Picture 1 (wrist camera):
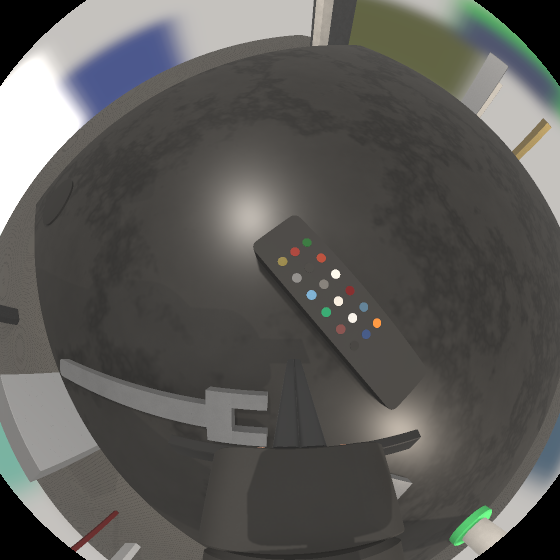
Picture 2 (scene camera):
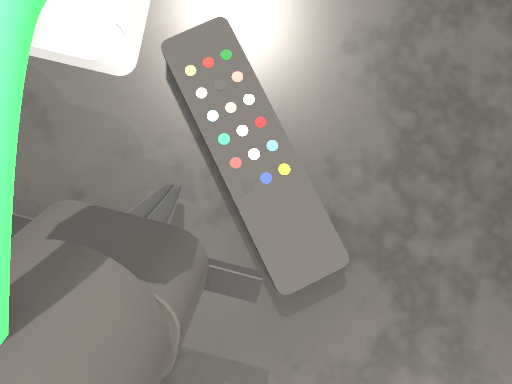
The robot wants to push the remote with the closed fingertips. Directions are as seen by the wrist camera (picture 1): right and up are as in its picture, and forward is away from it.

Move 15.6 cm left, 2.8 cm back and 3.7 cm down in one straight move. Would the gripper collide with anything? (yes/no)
no

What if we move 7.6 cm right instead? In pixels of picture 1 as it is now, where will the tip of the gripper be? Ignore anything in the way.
(390, 353)

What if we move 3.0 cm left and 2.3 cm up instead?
(251, 330)
